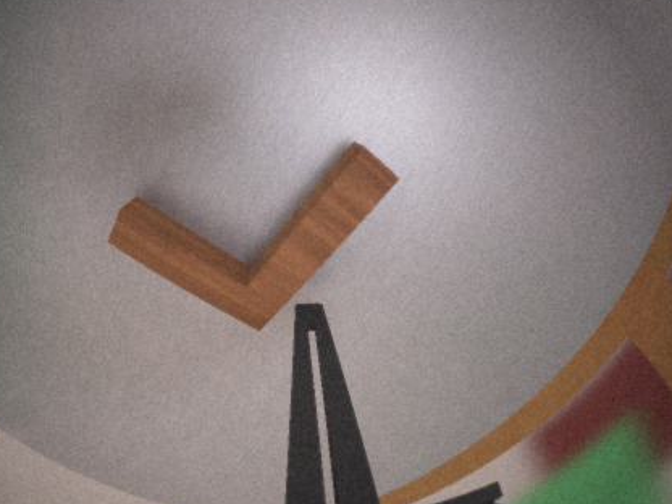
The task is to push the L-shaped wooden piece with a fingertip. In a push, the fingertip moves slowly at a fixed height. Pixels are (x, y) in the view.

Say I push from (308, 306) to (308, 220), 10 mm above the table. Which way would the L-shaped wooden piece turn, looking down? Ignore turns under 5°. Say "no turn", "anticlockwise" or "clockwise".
anticlockwise
